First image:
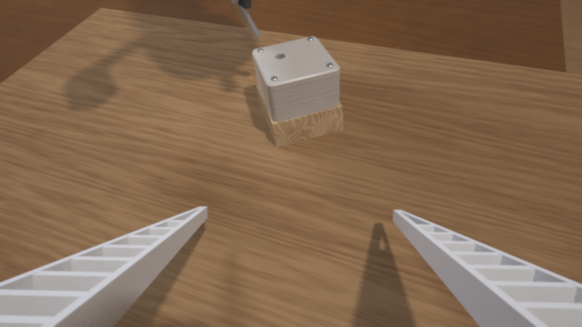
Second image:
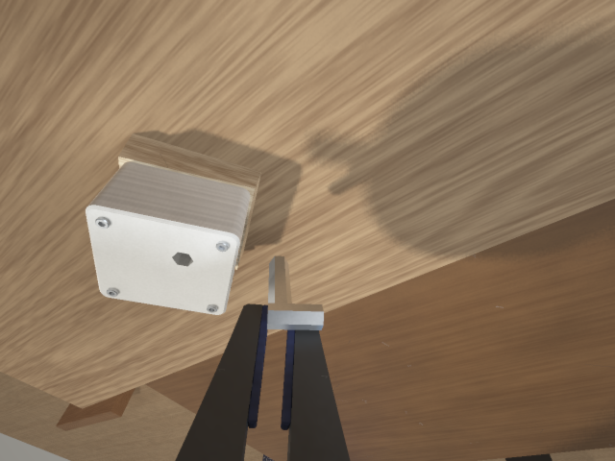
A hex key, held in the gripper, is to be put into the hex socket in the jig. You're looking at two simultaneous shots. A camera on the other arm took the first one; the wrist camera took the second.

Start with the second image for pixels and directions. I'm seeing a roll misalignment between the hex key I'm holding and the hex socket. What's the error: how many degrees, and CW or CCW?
10° CCW
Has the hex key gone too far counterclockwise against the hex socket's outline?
Yes
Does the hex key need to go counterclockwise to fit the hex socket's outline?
No
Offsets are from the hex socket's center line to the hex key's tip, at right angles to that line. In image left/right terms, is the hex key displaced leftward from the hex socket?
No
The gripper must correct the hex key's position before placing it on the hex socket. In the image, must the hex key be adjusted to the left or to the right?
To the left
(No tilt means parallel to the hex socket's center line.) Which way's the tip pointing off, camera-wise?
Away from the camera.
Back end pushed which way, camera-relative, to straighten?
Away from the camera.
